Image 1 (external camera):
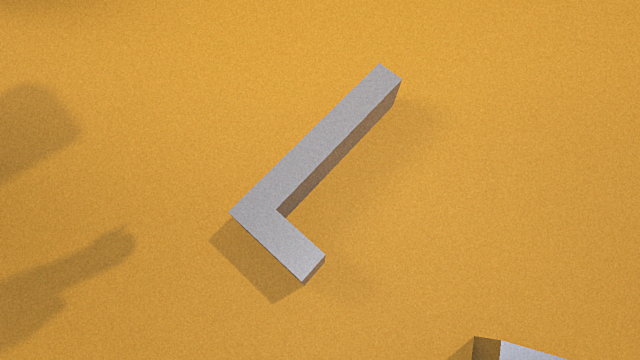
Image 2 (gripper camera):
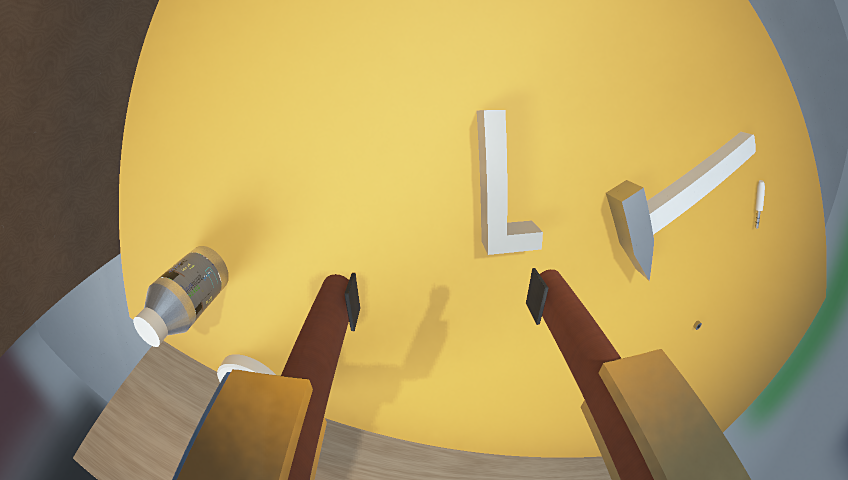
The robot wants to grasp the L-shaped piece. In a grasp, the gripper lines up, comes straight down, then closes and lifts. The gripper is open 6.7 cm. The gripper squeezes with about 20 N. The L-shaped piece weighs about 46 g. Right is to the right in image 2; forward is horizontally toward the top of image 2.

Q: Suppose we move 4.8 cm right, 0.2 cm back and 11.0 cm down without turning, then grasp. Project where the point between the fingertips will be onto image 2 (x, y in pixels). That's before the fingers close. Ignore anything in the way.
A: (496, 206)

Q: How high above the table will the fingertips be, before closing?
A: 2.2 cm

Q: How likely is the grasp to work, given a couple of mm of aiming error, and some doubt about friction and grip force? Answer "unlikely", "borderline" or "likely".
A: likely
